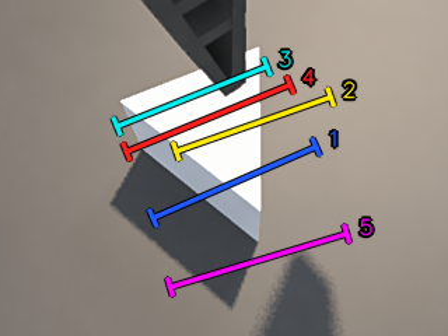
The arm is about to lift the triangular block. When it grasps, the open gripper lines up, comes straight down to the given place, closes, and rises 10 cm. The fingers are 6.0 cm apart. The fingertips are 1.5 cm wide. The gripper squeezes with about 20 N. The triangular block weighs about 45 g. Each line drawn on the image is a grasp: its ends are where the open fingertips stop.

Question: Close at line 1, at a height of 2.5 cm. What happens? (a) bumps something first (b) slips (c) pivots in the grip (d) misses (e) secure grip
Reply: e
